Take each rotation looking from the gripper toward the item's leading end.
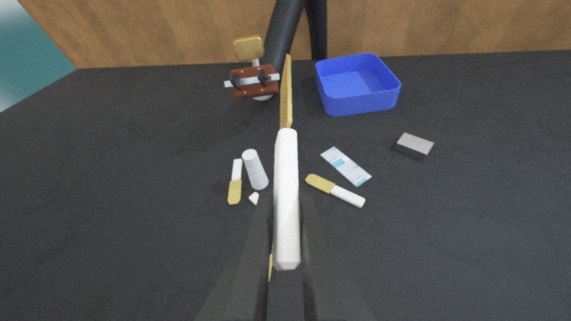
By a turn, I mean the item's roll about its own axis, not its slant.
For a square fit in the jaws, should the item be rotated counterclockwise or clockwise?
Counterclockwise
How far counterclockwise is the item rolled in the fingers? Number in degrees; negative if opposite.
-10
